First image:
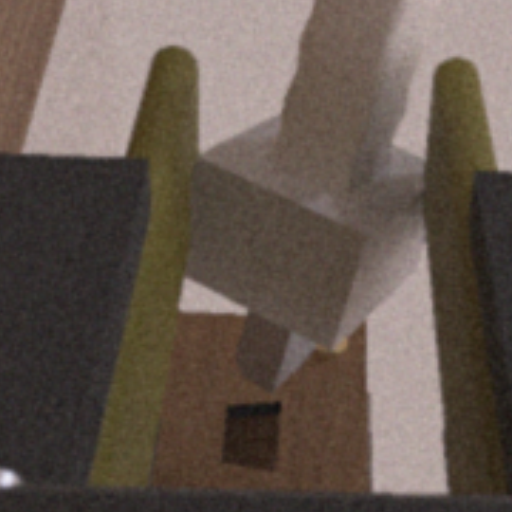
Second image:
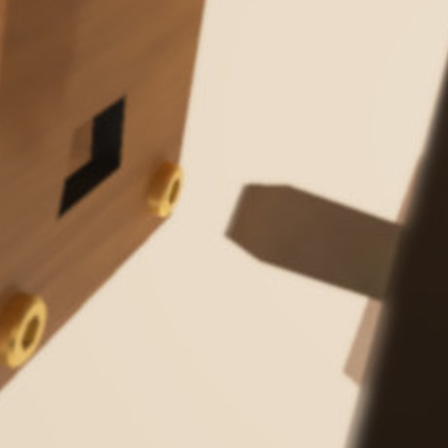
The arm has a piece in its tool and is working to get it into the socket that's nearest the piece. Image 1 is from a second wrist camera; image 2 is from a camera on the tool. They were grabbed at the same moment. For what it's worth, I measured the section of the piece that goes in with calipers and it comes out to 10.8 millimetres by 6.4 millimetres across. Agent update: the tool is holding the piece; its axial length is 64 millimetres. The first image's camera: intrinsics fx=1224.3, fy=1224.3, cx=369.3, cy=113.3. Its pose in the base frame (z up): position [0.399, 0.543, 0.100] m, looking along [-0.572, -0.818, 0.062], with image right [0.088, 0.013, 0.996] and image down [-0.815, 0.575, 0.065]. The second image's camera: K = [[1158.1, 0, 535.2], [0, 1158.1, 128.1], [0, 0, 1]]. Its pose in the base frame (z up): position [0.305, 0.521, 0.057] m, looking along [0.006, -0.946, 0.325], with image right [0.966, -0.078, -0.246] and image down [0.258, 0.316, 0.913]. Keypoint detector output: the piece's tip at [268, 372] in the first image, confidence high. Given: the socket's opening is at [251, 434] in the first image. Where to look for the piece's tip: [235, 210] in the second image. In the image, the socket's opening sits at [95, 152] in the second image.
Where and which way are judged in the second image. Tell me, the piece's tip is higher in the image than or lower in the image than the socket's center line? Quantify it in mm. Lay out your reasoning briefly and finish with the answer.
Tip at [235, 210], socket at [95, 152]
Gap along the axis ≈ 12.0 mm
Pushed straight in, it lands at [92, 172]
Its miss has a component of 20.2 px toward the bottom of the picture
Scale that way ≈ 12.45 px/mm
Offset = 20.2 / 12.45 = 1.6 mm
So: 1.6 mm lower

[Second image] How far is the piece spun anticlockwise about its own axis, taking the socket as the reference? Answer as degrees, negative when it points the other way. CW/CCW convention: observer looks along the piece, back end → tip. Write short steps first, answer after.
Across its tip, its midline runs from [225, 237] to [245, 183]
Matched to the socket, that would run from [225, 233] to [245, 186]
So it's rolled about 28° clockwise
So: -28

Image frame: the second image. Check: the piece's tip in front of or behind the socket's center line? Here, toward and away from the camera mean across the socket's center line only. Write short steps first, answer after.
The second image: tip at [235, 210], socket at [95, 152]
The first image: tip at [268, 372], socket at [251, 434]
Let g be the gap along the axis, d the offset away from the second image's camera, and s the offset downward in the second image
s ≈ 1.6 mm
In the second image it looks 11.5 mm out along the axis: 0.94 g + 0.33 d = 11.5
In the first image it looks 1.8 mm across the axis (right is positive): 0.46 d + 0.89 s = 1.8
Solving: g = 11.9 mm, d = 0.8 mm
So: Behind

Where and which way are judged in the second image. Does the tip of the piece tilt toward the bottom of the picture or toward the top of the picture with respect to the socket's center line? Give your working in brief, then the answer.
Tip at [235, 210]
10 mm back along its center line: [351, 249]
If it were straight, that would be at [354, 242]
The difference has a component of 8.9 px toward the bottom of the picture
At about 12.24 px/mm, that's 8.9 / 12.24 = 0.7 mm
Its back end leans asin(0.7 / 10) = 4° that way, so its tip points toward the top of the picture
So: Up

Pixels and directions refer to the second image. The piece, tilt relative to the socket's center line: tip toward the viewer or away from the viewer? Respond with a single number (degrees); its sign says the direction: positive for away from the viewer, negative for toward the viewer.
-16

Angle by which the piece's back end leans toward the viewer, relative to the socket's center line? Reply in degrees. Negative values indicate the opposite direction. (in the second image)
-16
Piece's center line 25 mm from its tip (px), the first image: [319, 199]
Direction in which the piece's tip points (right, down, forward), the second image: [-0.90, -0.35, -0.27]
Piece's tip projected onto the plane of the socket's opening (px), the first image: [265, 435]
